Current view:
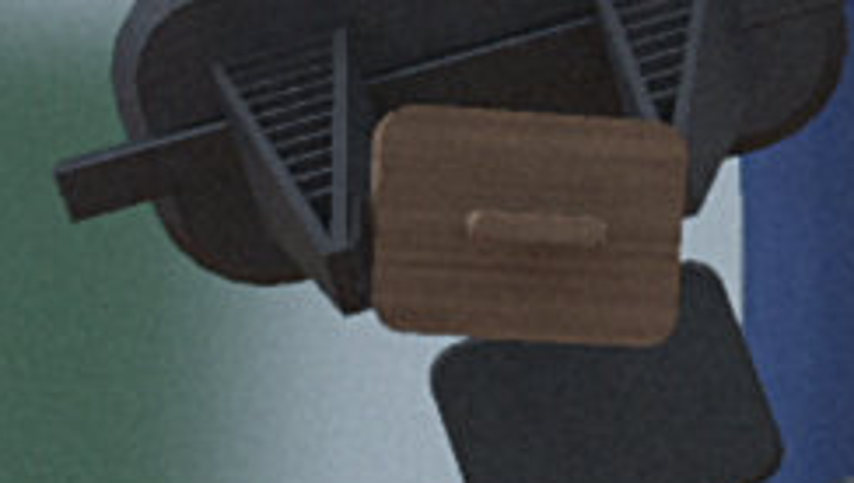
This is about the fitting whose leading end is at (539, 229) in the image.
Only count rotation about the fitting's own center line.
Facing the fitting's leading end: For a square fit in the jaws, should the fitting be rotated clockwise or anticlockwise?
Anticlockwise

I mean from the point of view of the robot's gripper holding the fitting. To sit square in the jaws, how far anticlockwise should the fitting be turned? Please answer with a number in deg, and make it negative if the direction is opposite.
-20

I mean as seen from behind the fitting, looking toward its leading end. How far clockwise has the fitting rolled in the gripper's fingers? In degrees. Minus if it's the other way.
-20
